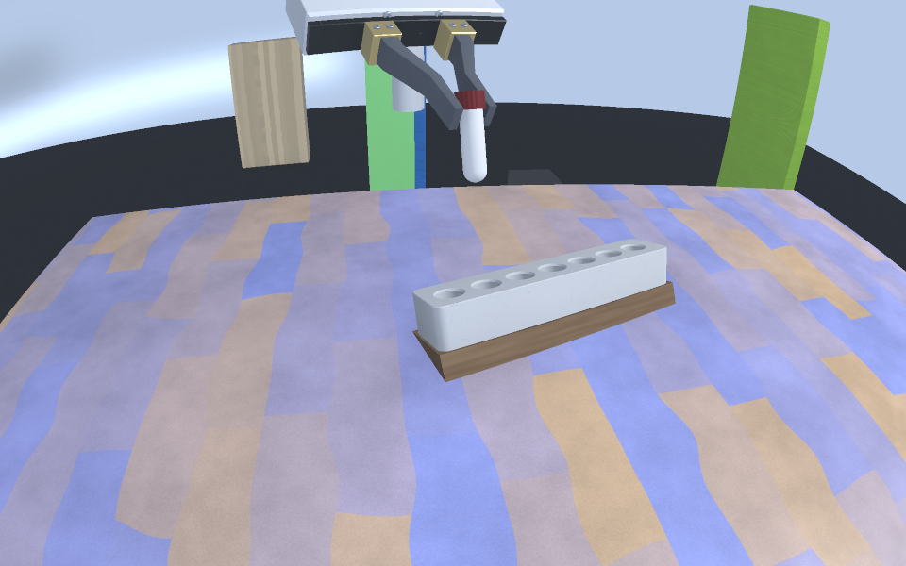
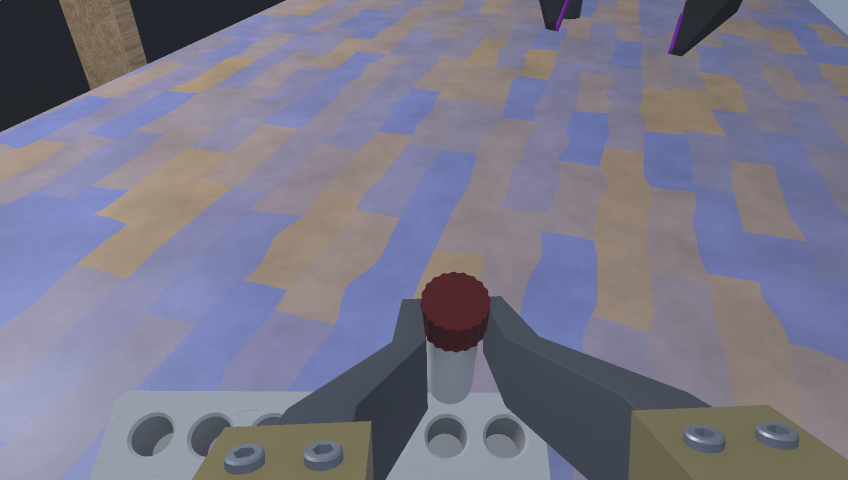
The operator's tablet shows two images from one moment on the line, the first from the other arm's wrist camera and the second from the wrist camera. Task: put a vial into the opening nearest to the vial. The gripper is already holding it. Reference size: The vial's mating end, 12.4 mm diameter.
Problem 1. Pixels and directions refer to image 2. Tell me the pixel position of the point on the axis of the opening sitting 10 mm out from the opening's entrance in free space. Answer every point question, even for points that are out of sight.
(448, 427)
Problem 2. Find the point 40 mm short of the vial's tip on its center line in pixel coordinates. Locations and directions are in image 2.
(454, 317)
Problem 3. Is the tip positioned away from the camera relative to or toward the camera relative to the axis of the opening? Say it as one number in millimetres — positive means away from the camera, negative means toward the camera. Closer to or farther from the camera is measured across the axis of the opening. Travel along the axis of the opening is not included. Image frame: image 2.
-4
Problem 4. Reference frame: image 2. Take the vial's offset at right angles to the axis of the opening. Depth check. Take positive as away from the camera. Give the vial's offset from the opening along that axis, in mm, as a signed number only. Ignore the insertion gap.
-4
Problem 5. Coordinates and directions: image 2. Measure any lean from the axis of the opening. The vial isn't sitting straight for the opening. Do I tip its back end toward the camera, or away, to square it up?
Toward
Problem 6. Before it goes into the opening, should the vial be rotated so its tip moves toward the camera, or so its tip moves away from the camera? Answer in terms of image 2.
It should be rotated so its tip moves away from the camera.
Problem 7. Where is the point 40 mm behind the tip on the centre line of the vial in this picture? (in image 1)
(470, 105)
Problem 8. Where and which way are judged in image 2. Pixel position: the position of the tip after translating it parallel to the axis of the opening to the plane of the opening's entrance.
(442, 445)
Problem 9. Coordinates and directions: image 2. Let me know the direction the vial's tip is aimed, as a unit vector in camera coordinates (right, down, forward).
[0.00, 0.62, 0.78]
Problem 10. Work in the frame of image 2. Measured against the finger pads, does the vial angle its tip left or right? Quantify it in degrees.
Right, 1°
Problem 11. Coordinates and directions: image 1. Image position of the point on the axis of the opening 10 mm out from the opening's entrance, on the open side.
(484, 266)
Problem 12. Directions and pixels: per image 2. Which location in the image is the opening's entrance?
(447, 436)
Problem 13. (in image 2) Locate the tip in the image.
(449, 390)
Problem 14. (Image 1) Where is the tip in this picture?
(475, 182)
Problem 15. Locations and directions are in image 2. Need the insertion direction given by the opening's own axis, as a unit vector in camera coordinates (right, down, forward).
[-0.01, 0.58, 0.81]
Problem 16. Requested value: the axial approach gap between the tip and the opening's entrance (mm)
54 mm
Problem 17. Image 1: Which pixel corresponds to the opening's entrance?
(486, 283)
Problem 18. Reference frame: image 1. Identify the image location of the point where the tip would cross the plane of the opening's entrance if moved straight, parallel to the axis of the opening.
(486, 281)
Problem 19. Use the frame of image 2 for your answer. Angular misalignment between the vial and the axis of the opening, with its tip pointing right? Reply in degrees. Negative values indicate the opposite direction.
1
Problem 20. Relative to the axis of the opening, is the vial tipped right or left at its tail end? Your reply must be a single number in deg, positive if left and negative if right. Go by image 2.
1
